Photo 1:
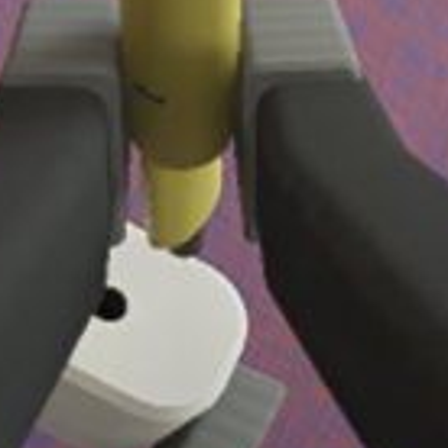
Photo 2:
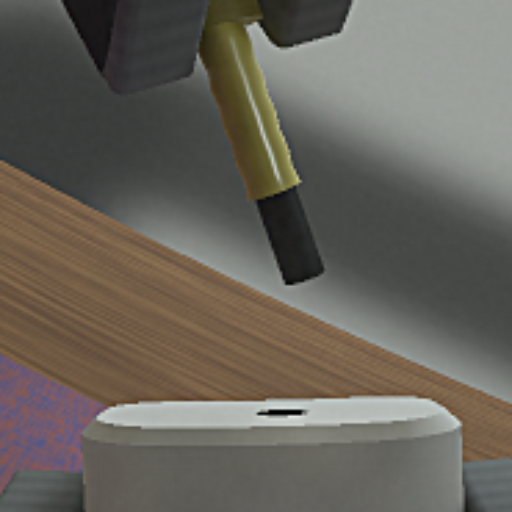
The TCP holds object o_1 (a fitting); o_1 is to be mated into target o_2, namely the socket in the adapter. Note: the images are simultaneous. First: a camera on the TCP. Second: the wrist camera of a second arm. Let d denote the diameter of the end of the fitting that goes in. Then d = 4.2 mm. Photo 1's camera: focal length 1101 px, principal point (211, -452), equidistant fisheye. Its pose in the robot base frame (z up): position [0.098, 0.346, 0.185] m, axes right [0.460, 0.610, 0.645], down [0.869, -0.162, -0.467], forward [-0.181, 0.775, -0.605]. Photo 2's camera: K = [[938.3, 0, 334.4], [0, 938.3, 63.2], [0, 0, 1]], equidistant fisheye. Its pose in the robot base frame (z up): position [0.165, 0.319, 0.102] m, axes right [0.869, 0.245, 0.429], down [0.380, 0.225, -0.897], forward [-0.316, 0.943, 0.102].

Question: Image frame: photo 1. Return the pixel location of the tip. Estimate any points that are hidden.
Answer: (184, 242)
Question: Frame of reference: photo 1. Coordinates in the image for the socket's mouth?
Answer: (107, 303)
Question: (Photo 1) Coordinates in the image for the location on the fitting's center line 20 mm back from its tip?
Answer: (182, 156)
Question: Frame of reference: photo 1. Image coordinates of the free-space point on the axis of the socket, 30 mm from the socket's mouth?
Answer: (202, 196)
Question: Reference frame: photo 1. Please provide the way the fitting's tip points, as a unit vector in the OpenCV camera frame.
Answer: [-0.01, 0.87, 0.50]
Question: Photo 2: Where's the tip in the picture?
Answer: (305, 278)
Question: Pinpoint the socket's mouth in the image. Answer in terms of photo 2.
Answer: (282, 412)
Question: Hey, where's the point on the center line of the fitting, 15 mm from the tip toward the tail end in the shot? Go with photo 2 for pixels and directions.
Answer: (254, 134)
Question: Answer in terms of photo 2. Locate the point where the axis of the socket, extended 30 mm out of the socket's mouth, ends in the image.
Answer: (274, 96)
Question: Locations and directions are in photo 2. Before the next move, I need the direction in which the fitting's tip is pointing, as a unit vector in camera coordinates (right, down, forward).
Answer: [0.33, 0.94, -0.06]
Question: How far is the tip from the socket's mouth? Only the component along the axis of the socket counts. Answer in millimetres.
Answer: 12.7 mm
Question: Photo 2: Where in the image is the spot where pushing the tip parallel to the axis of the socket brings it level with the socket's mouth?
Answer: (309, 405)
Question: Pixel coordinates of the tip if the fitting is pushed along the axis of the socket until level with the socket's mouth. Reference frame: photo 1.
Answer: (146, 283)
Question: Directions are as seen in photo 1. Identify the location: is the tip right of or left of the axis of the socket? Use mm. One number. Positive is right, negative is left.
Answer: 4.4
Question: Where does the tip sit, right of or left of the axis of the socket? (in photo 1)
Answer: Right
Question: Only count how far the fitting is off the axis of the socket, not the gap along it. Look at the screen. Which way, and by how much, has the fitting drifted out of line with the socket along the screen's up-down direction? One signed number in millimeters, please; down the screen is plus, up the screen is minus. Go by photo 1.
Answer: -3.5 mm
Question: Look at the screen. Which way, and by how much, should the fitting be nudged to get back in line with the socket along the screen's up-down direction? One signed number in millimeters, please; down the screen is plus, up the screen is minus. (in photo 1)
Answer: +3.5 mm
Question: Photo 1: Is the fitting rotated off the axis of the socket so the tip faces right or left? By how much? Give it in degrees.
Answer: 20.0° right
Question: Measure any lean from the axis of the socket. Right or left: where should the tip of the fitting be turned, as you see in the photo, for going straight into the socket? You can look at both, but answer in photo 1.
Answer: left
